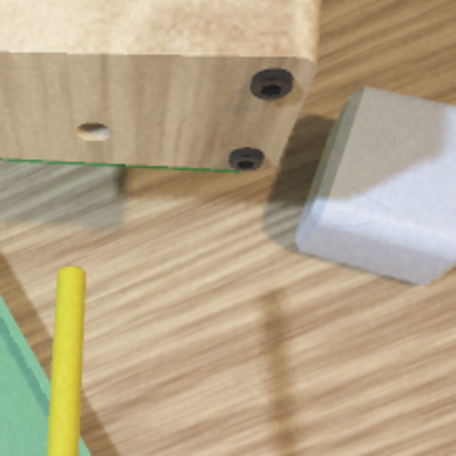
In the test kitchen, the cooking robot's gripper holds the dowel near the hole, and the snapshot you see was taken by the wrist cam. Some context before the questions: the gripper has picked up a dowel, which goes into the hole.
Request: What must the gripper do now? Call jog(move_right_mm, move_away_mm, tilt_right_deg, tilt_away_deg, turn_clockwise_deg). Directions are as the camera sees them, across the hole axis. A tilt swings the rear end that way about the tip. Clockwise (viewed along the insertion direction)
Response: jog(0.6, 4.6, -4, 7, 0)

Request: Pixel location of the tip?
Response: (71, 271)

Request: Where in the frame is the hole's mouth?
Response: (93, 132)

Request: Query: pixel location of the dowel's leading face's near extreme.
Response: (72, 265)

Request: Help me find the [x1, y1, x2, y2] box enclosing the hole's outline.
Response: [78, 124, 109, 140]

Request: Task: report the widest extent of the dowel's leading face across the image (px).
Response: 24 px

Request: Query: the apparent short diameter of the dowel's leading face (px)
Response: 10 px

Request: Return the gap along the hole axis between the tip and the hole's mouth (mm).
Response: 27.3 mm

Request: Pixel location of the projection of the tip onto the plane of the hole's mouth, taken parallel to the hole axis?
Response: (91, 118)
